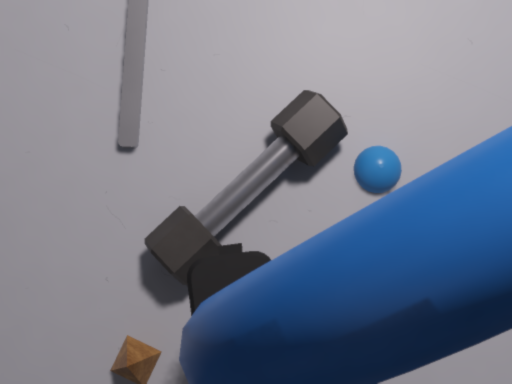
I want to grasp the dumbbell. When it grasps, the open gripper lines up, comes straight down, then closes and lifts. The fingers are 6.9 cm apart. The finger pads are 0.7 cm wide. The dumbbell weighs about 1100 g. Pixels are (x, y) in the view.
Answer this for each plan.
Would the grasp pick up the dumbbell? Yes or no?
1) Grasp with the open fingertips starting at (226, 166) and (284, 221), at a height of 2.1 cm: Yes
